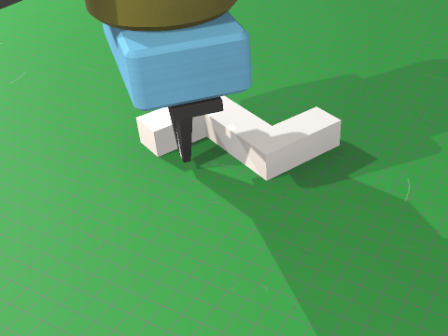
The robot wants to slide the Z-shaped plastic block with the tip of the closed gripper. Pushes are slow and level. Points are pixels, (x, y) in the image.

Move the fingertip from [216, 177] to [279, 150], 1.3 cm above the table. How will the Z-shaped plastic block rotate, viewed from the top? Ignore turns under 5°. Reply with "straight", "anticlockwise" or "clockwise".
anticlockwise
